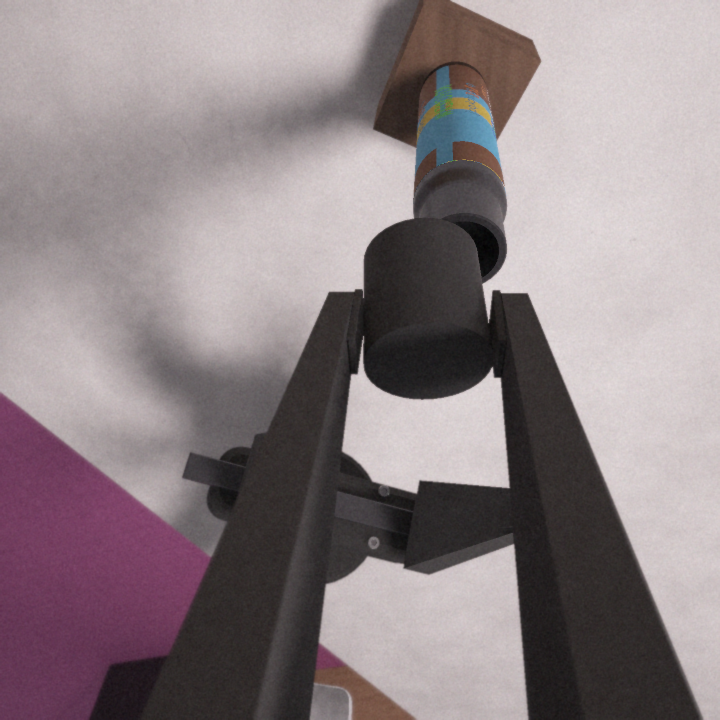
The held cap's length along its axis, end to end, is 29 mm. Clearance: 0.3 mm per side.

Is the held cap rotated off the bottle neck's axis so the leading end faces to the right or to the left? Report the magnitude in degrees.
left, 4 degrees
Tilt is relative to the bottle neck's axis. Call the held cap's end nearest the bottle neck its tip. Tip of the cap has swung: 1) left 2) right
1
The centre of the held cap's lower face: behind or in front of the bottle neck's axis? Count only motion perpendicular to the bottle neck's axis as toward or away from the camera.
in front
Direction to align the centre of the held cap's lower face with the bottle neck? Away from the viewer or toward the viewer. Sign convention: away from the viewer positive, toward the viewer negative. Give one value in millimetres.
1.0
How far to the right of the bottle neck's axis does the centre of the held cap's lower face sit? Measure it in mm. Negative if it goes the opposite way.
-9.6
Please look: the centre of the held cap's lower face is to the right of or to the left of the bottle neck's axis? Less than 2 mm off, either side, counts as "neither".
left
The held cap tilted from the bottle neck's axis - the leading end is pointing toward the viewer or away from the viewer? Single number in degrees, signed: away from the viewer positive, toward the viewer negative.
-12
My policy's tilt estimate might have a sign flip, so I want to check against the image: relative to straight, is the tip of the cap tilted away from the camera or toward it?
The tip is tilted toward the camera.
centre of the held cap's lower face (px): (420, 261)
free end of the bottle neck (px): (462, 253)
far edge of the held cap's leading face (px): (421, 299)
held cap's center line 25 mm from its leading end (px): (426, 348)
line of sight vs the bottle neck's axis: 32 degrees
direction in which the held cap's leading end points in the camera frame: [0.00, -0.80, 0.60]
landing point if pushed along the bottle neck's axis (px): (420, 251)
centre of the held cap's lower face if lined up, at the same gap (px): (462, 263)
